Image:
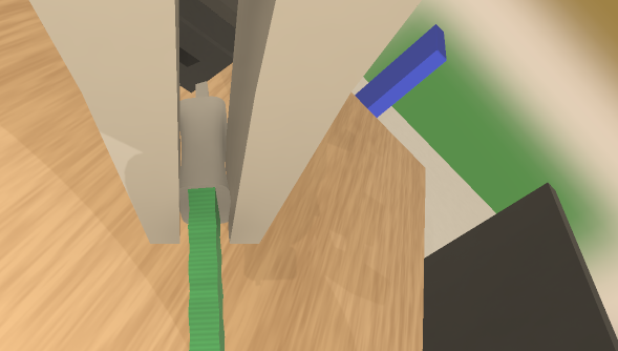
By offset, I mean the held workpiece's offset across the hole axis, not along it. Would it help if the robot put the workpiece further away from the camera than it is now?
No
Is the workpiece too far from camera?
Yes
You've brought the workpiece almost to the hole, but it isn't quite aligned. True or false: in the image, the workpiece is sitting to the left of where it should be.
False
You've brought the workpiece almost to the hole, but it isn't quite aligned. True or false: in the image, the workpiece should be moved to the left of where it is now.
True
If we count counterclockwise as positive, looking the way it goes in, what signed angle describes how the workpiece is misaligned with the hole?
-40°
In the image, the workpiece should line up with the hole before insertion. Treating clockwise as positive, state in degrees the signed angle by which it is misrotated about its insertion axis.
+40°
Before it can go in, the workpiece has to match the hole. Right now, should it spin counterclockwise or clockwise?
counterclockwise
